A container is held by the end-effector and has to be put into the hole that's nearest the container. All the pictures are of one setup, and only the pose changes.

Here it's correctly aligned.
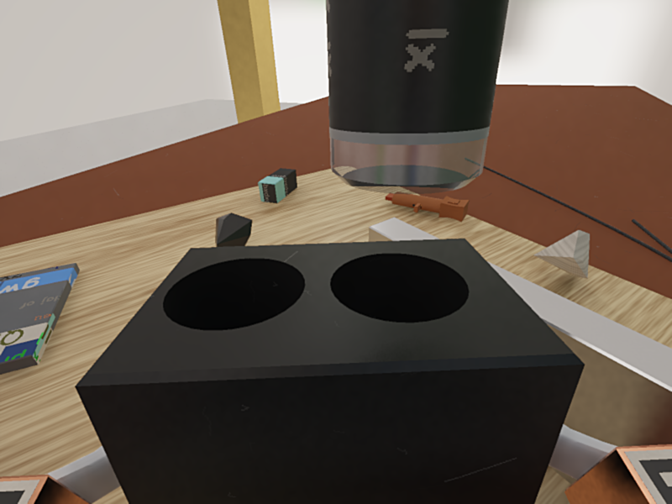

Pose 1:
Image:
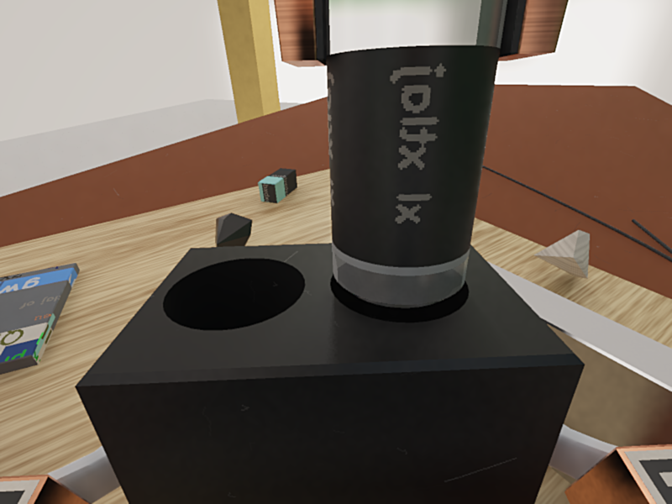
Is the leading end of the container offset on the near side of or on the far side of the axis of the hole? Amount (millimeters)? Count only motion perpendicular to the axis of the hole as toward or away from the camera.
0.0 mm
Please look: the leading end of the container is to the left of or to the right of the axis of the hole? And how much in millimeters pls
0.2 mm left
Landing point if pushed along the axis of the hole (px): (396, 281)
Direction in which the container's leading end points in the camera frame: [0.02, 0.91, 0.42]
